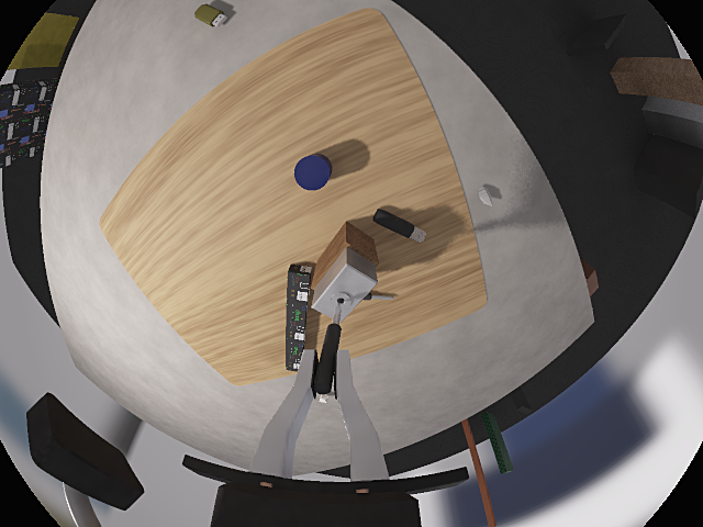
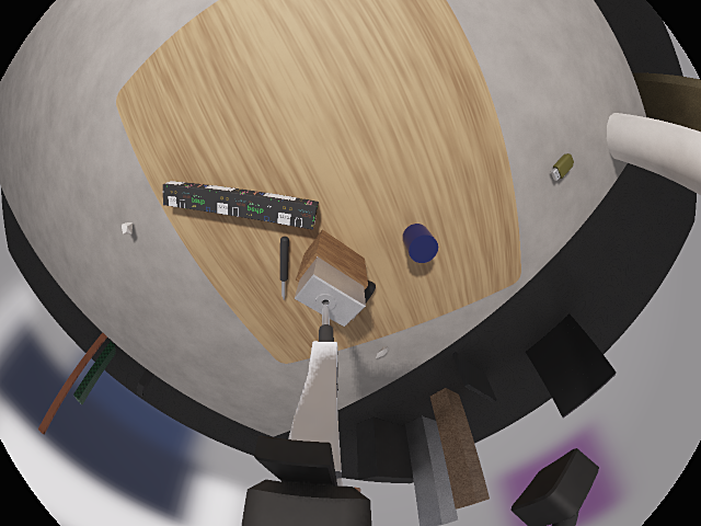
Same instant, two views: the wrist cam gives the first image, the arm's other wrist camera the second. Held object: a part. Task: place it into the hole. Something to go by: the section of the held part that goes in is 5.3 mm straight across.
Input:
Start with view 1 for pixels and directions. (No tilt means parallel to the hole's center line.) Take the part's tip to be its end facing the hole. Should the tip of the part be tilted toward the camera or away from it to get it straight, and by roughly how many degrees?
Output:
Toward the camera, 4.9°
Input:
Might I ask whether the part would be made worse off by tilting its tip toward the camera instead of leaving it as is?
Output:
No
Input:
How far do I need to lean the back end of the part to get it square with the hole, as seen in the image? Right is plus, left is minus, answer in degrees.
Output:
5.1°
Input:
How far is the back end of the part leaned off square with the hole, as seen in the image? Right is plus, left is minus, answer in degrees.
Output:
-5.1°
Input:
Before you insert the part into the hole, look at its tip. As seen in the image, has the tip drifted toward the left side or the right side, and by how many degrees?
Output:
The right side, 5.1 degrees
